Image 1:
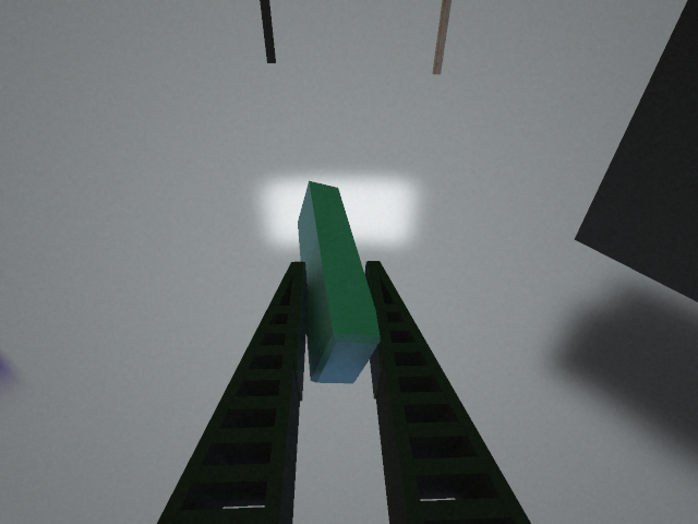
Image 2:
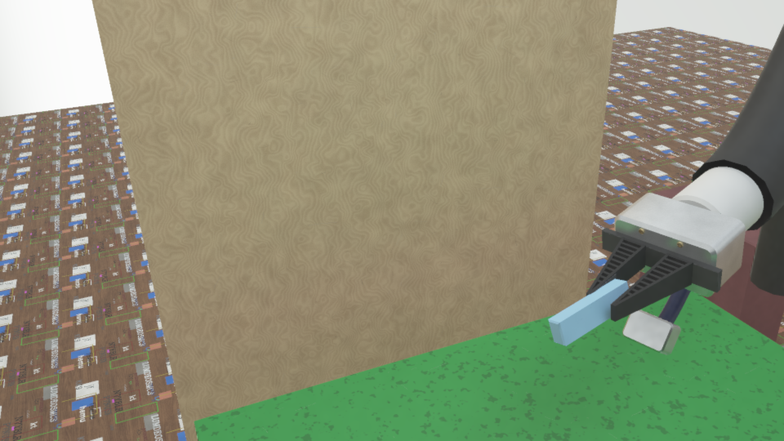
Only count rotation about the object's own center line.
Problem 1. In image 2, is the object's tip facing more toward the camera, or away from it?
Toward
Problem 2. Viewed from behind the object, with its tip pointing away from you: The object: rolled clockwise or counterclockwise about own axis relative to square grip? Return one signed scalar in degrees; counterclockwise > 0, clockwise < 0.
-17
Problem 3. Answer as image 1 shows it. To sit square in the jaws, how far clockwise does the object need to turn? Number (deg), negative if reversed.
-17
